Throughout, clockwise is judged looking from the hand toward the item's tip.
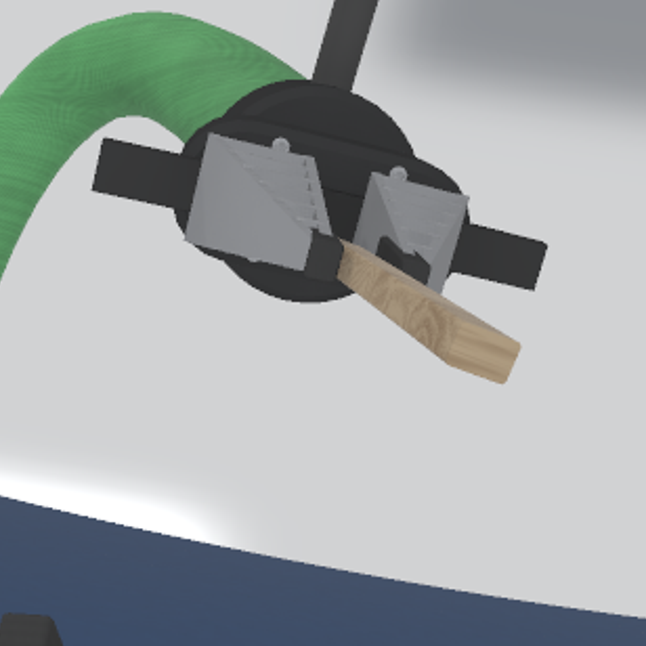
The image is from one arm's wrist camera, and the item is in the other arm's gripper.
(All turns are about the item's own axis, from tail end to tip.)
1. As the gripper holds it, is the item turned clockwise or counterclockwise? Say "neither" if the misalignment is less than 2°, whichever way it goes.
Counterclockwise
